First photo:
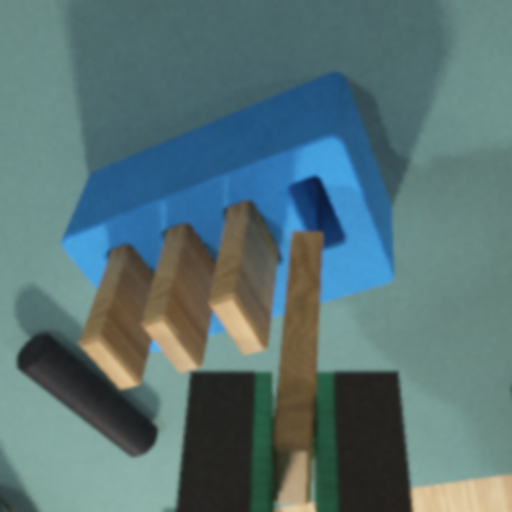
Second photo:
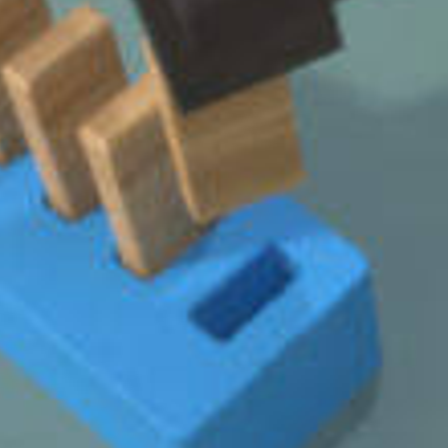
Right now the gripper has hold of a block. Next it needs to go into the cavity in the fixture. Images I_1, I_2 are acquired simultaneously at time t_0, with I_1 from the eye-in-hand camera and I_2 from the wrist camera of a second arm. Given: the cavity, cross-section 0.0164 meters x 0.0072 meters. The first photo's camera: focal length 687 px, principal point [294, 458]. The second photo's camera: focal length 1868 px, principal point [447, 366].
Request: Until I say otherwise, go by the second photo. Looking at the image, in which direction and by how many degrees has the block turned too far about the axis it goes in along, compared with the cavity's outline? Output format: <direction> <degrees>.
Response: clockwise 24

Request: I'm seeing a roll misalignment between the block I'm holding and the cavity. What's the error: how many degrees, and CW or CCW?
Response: 24° CW

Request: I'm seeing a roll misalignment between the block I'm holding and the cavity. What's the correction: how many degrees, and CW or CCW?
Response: 24° CCW

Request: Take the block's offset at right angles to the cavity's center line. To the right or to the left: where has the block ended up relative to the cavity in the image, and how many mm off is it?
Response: To the right, 2.7 mm

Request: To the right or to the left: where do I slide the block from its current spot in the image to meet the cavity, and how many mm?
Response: To the left, 2.7 mm

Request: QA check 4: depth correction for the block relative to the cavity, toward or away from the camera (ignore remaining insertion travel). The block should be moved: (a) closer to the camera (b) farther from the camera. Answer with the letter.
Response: a

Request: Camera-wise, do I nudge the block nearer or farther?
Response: nearer
